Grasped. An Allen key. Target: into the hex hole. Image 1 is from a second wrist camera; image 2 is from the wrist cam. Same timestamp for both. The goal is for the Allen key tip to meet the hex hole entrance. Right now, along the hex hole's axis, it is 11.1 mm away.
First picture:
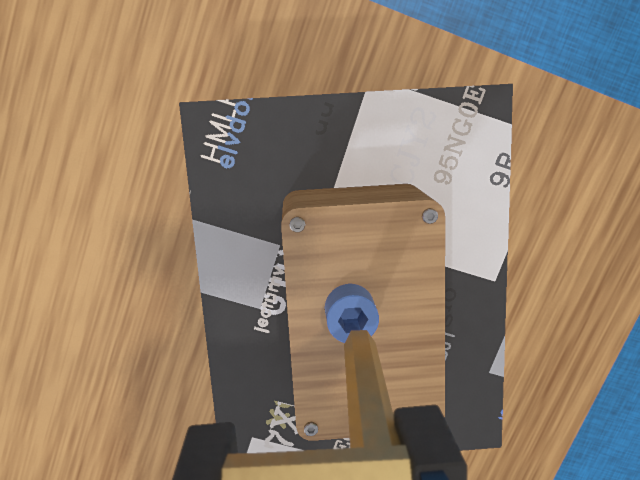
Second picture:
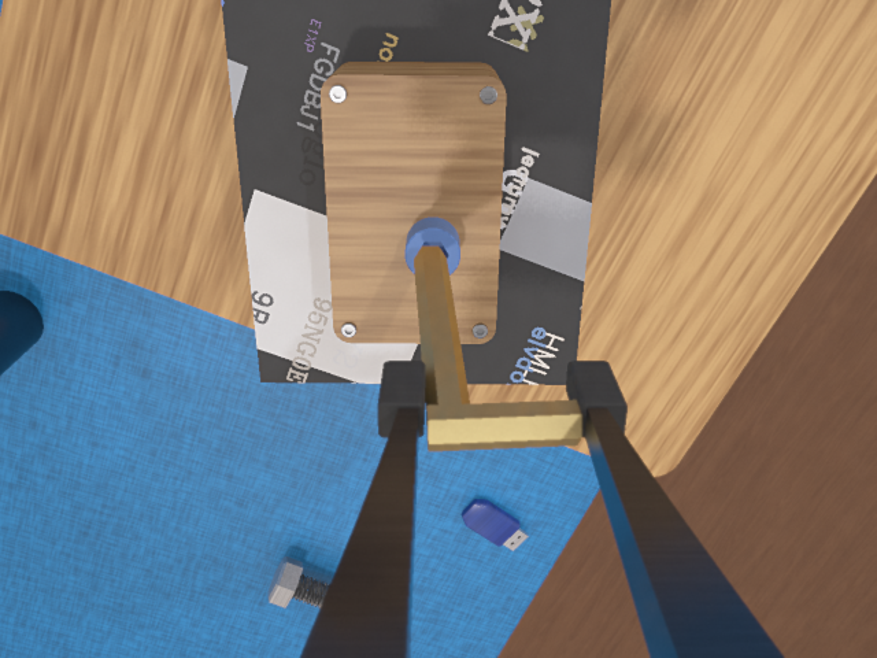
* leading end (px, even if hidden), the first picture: (359, 343)
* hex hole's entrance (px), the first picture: (353, 320)
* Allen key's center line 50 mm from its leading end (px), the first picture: (369, 409)
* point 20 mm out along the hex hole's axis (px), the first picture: (360, 346)
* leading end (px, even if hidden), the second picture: (430, 258)
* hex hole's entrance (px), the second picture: (432, 255)
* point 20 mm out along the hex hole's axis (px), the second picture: (432, 278)
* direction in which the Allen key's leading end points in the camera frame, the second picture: [-0.07, -0.54, 0.84]
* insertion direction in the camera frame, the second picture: [0.00, -0.42, 0.91]
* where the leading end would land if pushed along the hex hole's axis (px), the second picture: (430, 246)
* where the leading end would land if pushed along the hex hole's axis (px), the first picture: (355, 328)

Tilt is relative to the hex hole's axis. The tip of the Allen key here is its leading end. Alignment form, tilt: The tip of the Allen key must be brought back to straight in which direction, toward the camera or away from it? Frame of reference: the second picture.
The tip must be brought back 7.7° away from the camera.

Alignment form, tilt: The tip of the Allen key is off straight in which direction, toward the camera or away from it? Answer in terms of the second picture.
The tip is off straight by 7.7° toward the camera.

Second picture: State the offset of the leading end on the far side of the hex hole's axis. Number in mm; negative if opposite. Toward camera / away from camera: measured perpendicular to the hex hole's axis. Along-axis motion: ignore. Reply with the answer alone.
-3.1

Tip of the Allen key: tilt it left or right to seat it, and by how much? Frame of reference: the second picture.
Right by 4.0°

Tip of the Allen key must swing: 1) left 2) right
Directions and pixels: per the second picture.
2

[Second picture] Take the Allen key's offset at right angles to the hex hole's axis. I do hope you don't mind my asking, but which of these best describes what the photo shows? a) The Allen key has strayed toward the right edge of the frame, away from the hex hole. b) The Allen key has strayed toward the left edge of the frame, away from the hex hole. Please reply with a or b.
b

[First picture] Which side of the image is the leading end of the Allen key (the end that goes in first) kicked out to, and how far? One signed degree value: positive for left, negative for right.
-2.1°

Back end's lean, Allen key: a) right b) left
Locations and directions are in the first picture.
b
